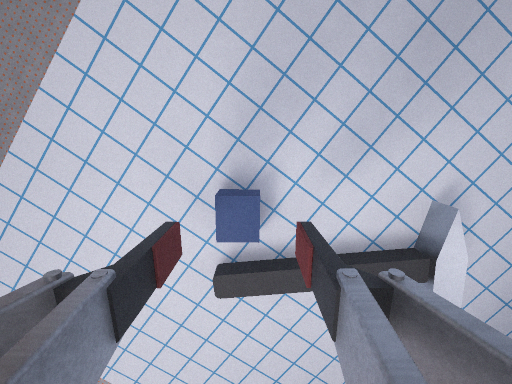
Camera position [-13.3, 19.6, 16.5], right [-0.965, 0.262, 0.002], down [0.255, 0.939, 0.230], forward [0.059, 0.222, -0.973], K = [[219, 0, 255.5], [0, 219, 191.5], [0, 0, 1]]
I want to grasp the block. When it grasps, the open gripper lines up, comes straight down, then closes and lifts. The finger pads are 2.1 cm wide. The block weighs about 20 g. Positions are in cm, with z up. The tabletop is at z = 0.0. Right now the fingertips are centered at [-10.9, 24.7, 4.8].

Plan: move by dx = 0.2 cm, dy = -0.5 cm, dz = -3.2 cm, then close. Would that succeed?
Yes

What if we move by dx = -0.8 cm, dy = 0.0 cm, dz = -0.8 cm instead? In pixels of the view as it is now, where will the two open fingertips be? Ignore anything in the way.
[198, 229] and [306, 229]

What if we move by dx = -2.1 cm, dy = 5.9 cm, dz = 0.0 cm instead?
[244, 313] and [348, 313]

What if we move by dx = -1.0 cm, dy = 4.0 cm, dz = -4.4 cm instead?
[227, 255] and [309, 255]

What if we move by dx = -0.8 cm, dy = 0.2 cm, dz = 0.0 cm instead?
[196, 237] and [310, 237]

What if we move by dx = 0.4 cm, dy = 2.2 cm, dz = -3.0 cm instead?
[200, 248] and [290, 248]

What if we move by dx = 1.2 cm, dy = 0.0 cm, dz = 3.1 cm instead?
[131, 276] and [280, 275]

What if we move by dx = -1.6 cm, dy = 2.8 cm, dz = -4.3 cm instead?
[229, 241] and [313, 241]
